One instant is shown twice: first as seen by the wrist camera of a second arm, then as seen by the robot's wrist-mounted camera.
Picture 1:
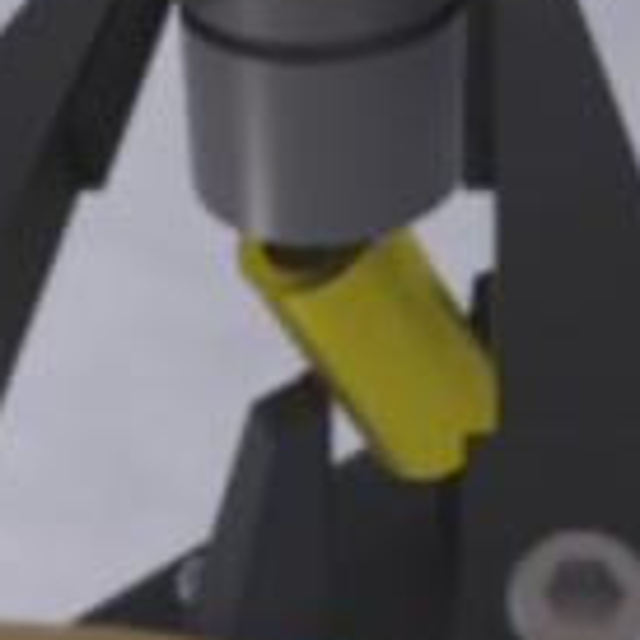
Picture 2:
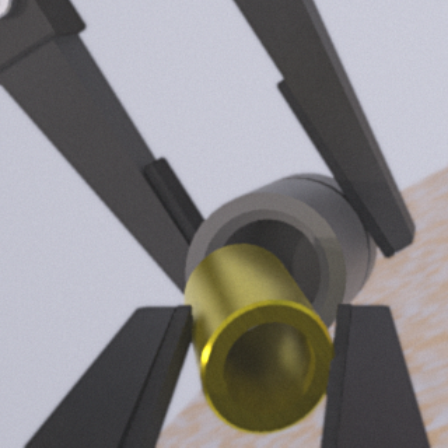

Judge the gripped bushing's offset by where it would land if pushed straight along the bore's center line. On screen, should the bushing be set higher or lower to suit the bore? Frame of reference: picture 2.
higher

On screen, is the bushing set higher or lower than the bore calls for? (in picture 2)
lower

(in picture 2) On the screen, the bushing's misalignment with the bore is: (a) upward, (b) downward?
(b) downward

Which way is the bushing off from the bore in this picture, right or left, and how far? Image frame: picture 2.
Left, 1 mm

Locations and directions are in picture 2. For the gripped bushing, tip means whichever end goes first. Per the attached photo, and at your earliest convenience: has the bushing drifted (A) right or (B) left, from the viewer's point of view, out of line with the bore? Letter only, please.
B

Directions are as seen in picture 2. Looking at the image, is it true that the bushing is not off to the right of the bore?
Yes

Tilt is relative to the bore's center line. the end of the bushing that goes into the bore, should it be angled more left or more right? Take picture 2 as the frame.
right

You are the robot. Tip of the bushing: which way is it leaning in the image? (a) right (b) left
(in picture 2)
b

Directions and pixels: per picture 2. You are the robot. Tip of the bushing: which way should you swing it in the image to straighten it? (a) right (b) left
a
